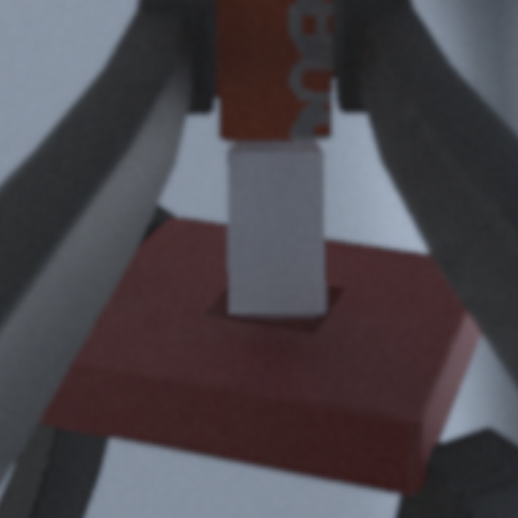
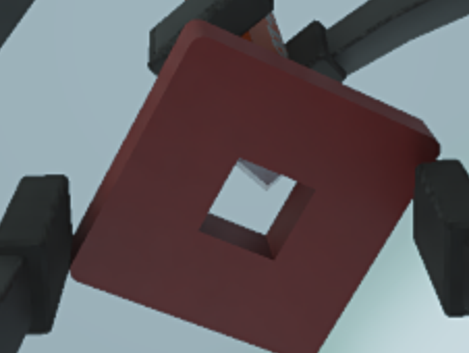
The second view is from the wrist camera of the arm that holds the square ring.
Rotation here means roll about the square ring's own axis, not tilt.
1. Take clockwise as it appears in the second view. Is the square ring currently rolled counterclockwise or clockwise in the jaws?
Clockwise
